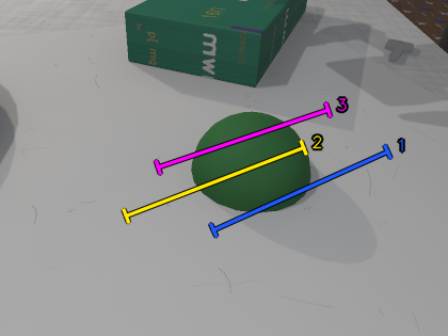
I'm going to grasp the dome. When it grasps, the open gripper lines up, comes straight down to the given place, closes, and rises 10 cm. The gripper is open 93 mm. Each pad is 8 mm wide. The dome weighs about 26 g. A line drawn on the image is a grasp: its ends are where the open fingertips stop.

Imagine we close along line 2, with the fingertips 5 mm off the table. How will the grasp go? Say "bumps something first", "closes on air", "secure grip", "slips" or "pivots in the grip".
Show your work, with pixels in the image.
Open fingertips: [126, 215] and [303, 147]
Way in: clear.
The fingers overlap it by 23 mm from their tips.
Width at the pads: 53 mm
Once gripped, the pads press on it about 15° from head-on.
Weight: about 26 g
Center of mass: [252, 153], 3 mm horizontally from the middle of where it's gripped
The pads can hold that.
Answer: secure grip
